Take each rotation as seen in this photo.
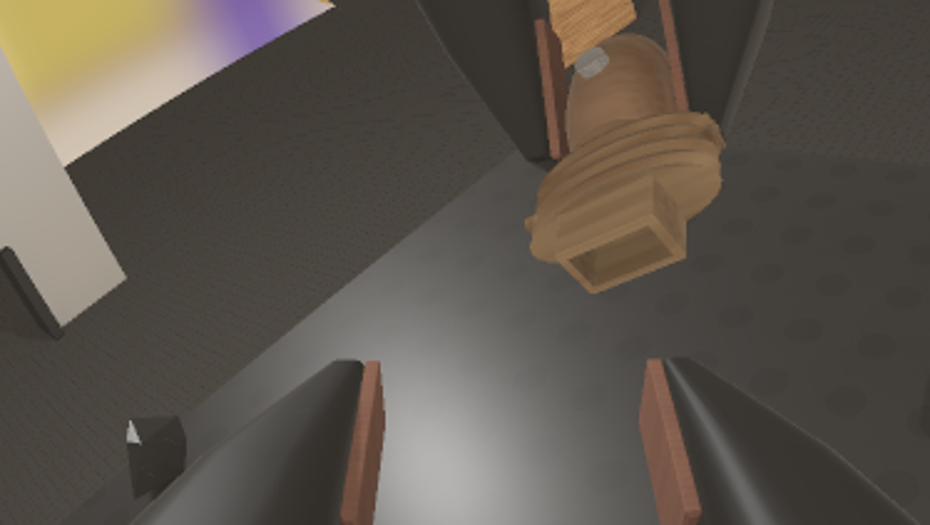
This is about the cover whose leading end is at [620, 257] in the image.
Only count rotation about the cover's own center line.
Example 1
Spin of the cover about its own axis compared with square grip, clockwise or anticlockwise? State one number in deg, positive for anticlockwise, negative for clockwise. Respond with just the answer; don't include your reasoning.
18
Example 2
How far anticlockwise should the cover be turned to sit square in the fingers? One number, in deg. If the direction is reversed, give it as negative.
-18
